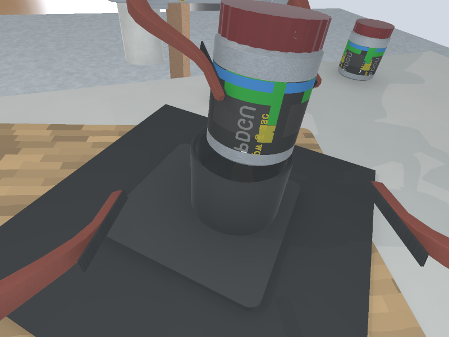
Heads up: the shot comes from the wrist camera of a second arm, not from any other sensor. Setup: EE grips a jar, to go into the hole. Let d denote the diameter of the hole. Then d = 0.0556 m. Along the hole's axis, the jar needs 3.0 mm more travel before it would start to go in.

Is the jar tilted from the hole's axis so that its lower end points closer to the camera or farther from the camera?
Closer
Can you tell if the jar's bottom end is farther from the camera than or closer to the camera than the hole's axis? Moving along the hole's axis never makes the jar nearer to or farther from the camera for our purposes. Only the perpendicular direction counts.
Farther
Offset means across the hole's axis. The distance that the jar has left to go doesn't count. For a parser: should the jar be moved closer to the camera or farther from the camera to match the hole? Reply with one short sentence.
It should be moved closer to the camera.
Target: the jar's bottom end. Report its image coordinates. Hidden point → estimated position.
(249, 141)
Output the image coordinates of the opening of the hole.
(242, 147)
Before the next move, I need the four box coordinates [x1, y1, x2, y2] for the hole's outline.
[196, 121, 288, 179]
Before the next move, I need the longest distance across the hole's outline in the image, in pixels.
93 px
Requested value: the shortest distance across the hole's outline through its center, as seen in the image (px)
57 px
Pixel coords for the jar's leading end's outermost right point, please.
(288, 148)
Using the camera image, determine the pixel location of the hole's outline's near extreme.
(237, 178)
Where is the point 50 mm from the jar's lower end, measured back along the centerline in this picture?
(266, 54)
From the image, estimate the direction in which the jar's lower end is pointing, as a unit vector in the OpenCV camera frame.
[-0.11, 0.79, 0.60]
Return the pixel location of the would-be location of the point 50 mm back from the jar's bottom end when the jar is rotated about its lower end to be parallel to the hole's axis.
(263, 56)
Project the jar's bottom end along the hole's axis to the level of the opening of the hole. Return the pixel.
(248, 145)
